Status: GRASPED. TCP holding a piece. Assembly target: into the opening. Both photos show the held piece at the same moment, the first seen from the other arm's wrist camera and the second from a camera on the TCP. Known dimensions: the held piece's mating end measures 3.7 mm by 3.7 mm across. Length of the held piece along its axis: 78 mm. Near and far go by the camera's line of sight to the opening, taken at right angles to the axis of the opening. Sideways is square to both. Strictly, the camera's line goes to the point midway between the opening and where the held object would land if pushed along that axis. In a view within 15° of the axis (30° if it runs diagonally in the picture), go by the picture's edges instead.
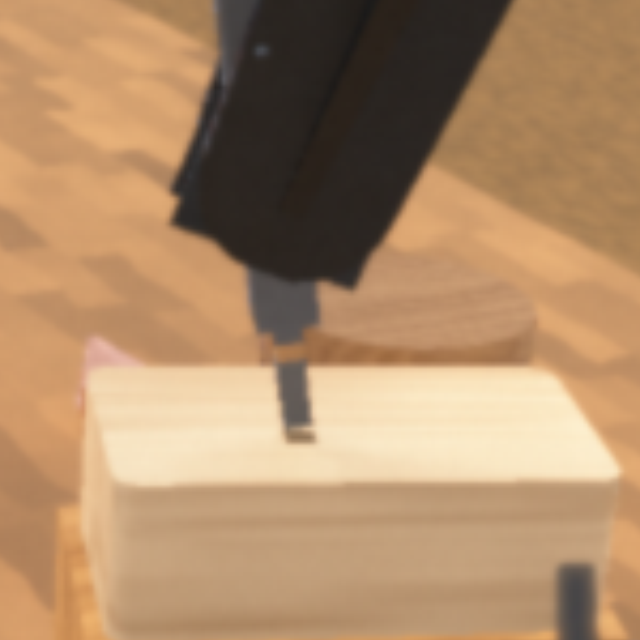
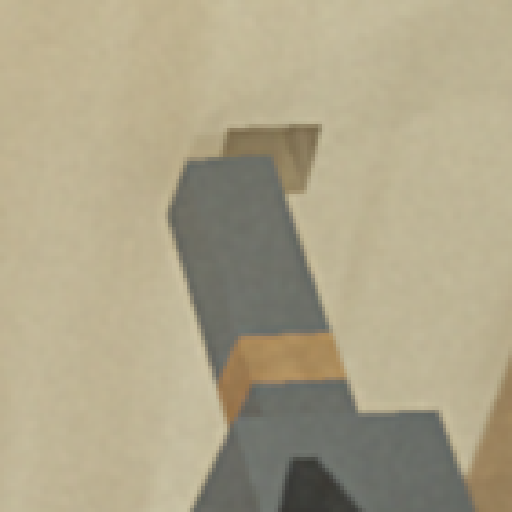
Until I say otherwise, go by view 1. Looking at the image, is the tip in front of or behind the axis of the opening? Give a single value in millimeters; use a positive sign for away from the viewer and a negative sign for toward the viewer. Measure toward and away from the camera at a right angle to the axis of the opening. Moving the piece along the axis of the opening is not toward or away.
2.2

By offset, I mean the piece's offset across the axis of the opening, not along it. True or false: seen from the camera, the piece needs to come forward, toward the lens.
True
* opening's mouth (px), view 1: (300,437)
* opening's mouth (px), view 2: (266,161)
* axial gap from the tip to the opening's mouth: 1.2 mm
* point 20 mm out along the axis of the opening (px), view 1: (313,286)
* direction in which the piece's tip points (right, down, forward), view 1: [0.05, 0.87, 0.48]
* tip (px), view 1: (296,421)
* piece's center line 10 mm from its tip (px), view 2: (276,370)
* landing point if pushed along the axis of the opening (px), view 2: (211,166)
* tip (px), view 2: (217,183)
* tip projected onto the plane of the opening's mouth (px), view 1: (296,430)
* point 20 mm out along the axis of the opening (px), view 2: (392,505)
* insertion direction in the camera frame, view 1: [-0.11, 0.92, 0.38]

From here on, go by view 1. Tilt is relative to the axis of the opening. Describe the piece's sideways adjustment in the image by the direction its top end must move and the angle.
Right, 10°

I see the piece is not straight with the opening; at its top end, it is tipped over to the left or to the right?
It is tipped to the left.

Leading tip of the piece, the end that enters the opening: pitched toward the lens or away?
Away
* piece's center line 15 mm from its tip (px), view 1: (284,314)

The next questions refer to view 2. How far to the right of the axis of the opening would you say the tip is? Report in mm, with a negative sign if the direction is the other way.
-2.2

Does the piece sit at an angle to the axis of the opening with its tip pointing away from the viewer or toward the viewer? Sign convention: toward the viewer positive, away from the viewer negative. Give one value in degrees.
11
